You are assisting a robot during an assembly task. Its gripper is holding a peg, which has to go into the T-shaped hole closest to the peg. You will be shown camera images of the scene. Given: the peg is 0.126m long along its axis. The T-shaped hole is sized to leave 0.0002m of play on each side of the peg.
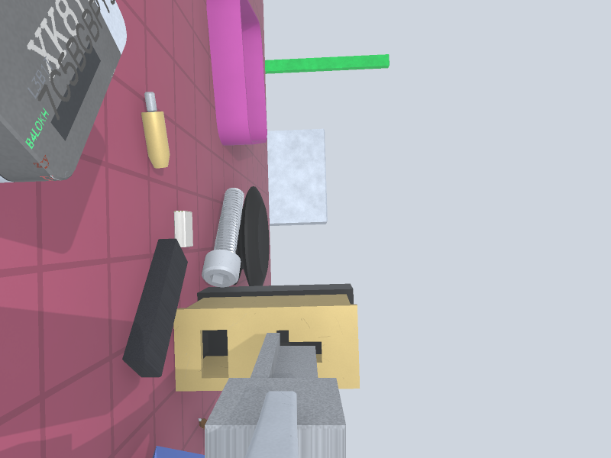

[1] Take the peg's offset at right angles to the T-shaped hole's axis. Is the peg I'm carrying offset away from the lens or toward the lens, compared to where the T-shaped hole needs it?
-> It's offset toward the lens.
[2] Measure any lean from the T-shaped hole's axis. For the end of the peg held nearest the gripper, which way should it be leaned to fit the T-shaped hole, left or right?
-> left
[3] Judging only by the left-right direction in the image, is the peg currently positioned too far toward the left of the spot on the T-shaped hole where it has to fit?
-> Yes
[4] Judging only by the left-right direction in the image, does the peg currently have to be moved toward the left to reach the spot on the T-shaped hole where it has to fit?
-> No
